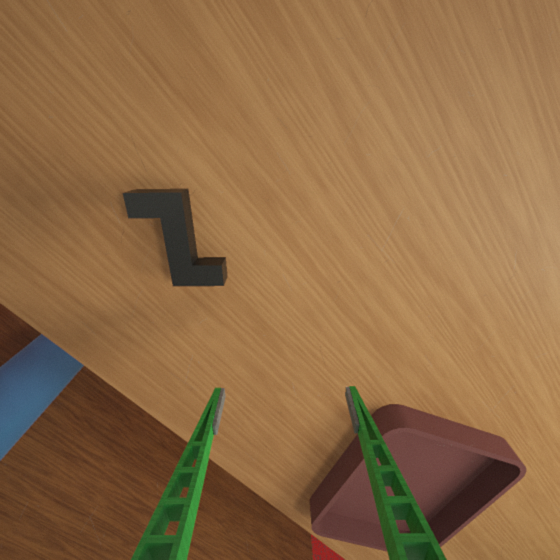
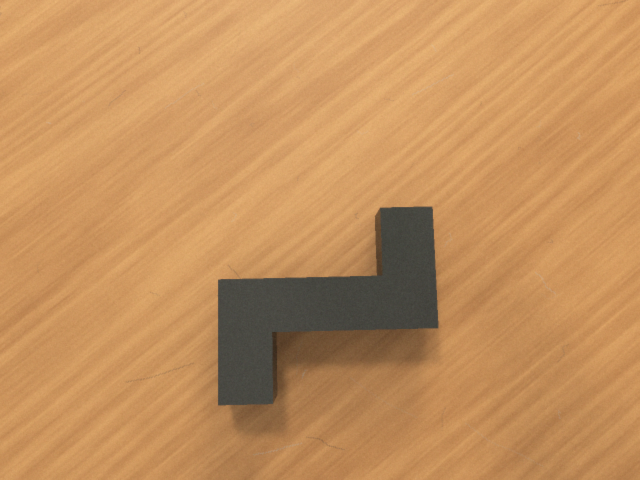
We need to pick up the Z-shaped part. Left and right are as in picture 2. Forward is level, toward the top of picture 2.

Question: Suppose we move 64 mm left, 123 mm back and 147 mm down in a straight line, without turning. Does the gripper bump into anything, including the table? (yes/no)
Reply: yes
